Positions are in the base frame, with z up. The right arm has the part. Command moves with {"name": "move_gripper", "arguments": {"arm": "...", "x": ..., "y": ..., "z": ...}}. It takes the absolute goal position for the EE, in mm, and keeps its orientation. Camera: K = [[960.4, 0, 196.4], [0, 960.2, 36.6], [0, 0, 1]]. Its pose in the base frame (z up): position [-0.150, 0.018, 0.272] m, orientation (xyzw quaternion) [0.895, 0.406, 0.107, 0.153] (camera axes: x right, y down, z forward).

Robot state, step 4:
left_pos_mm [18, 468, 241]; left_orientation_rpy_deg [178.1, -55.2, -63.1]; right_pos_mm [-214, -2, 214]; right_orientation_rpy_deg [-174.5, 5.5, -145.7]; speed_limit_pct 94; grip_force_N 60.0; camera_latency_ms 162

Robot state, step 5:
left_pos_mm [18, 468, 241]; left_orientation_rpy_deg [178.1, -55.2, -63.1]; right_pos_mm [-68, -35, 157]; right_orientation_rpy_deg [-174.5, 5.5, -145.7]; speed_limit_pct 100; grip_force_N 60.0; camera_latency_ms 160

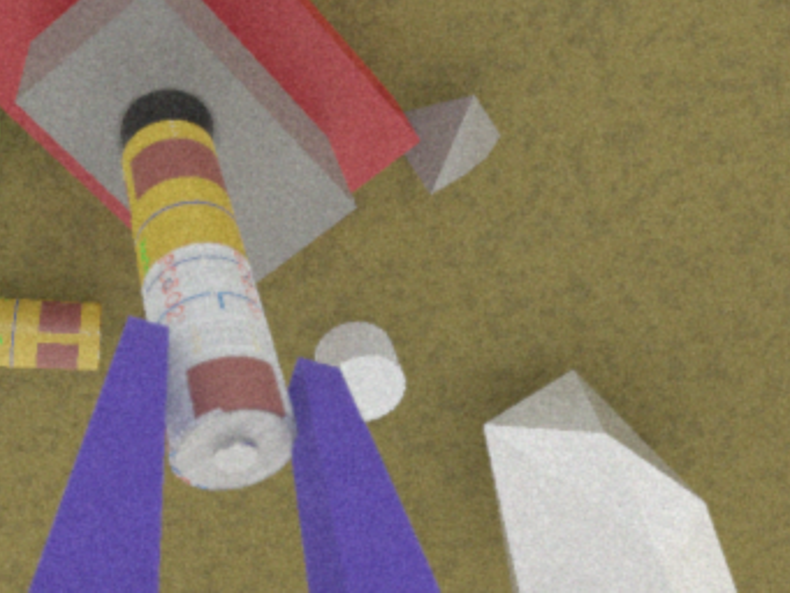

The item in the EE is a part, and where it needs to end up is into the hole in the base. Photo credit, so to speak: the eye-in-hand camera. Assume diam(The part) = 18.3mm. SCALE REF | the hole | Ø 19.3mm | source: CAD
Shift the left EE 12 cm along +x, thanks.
{"name": "move_gripper", "arguments": {"arm": "left", "x": 138, "y": 468, "z": 241}}

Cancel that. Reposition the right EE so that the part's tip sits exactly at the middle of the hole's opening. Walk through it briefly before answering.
Now at [-68, -35, 157]
Move by [0, 0, -10]
x: -68 + 0 = -68
y: -35 + 0 = -35
z: 157 - 10 = 147
Answer: {"name": "move_gripper", "arguments": {"arm": "right", "x": -68, "y": -35, "z": 147}}
